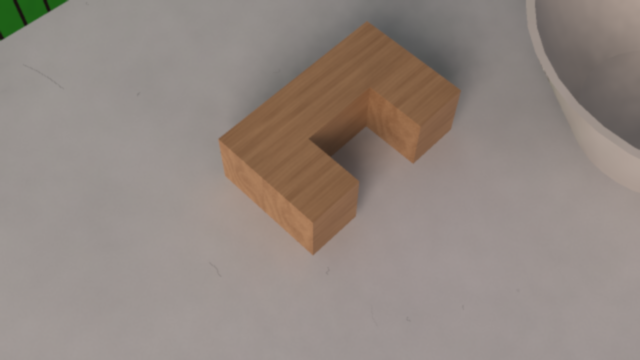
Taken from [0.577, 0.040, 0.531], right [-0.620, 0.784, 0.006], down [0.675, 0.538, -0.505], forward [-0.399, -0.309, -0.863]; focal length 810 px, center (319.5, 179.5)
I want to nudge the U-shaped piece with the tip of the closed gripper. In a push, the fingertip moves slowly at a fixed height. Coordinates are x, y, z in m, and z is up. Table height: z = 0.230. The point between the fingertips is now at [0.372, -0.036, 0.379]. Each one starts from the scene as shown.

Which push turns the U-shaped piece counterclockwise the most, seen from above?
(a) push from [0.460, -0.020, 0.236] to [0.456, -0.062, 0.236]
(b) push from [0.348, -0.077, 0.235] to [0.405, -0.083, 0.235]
(b)

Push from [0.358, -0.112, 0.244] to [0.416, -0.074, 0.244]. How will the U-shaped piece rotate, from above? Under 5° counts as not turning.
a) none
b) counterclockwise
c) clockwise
c

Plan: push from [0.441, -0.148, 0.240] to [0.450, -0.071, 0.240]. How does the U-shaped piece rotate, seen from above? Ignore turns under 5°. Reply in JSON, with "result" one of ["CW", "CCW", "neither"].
{"result": "CCW"}

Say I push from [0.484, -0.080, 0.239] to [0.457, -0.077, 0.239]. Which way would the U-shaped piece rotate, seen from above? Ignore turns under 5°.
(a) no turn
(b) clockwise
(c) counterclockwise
a

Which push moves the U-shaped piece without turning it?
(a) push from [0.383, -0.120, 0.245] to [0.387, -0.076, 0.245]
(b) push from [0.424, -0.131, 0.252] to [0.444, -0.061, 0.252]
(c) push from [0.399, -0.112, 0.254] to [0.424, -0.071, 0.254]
(c)

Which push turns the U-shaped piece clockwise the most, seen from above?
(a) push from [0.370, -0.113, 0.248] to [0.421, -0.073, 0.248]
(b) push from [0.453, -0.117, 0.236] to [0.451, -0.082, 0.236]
(a)
